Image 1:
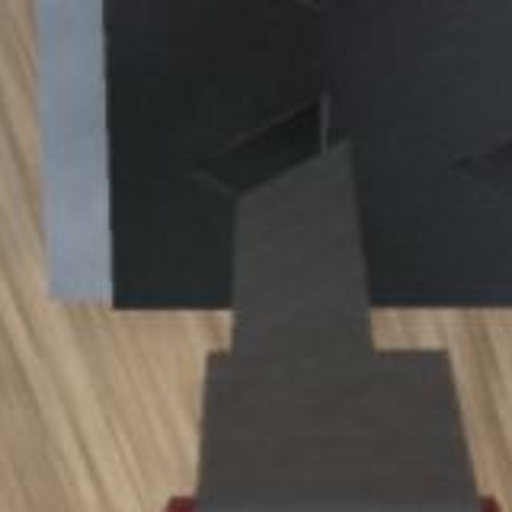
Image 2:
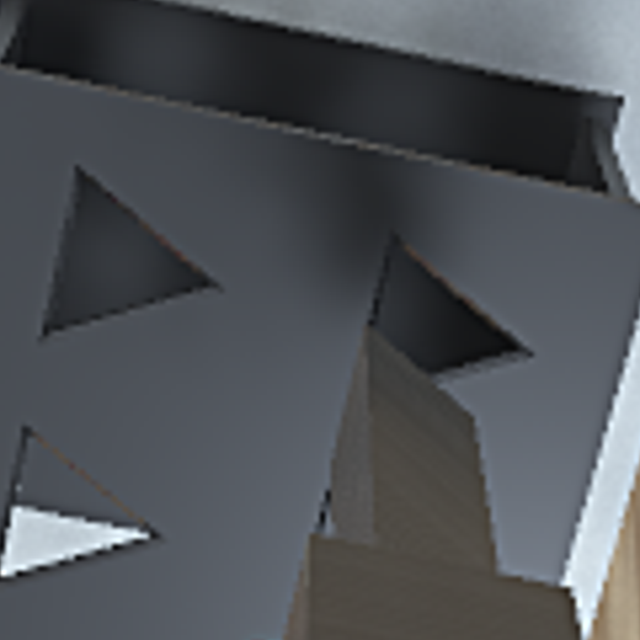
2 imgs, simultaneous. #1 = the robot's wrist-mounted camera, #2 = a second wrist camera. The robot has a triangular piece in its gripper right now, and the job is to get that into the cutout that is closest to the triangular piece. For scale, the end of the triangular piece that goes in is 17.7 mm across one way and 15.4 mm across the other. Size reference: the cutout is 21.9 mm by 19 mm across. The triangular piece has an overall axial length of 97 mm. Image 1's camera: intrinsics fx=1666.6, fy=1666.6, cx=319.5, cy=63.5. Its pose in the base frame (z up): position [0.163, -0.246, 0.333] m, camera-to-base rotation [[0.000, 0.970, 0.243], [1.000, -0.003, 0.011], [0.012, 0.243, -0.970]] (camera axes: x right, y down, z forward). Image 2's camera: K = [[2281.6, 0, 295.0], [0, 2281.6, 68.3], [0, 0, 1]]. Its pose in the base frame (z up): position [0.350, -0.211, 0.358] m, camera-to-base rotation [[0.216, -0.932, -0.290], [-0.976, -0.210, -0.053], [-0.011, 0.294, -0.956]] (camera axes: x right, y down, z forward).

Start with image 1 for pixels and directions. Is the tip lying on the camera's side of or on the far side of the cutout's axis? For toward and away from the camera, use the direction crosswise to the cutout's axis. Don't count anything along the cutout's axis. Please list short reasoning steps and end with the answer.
Image 1: tip at [310, 198], cutout at [279, 170]
Image 2: tip at [390, 399], cutout at [424, 333]
Let g be the gap along the axis, d the offset away from image 1's camera, and s the offset to the right in image 1
s ≈ 4.6 mm
In image 1 it looks 3.7 mm out along the axis: 0.3 g + 0.95 d - 0.03 s = 3.7
In image 2 it looks 7.4 mm out along the axis: 0.4 g - 0.86 d - 0.31 s = 7.4
Solving: g = 18.3 mm, d = -1.7 mm
Answer: Camera's side
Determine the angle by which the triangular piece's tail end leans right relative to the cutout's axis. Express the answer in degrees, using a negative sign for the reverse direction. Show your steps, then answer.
Tip at [310, 198]
50 mm back along its center line: [321, 369]
If it were straight, that would be at [313, 342]
The difference has a component of 8.6 px right
At about 9.0 px/mm, that's 8.6 / 9.0 = 1.0 mm
Its tail end leans asin(1.0 / 50) = 1° that way, so its tip points left
Answer: +1
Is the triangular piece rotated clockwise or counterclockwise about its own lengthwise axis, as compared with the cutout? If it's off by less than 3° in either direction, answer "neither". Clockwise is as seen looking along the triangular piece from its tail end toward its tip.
neither
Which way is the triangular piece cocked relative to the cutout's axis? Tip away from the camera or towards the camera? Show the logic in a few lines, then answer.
Tip at [310, 198]
50 mm back along its center line: [321, 369]
If it were straight, that would be at [313, 342]
The difference has a component of 27.3 px away from the camera
At about 8.34 px/mm, that's 27.3 / 8.34 = 3.3 mm
Its tail end leans asin(3.3 / 50) = 4° that way, so its tip points towards the camera
Answer: Towards
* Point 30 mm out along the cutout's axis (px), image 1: [276, 238]
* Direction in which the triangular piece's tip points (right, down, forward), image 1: [-0.03, -0.31, 0.95]
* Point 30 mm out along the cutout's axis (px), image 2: [436, 440]
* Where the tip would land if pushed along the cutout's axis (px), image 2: [386, 337]
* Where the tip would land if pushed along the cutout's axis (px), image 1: [309, 159]
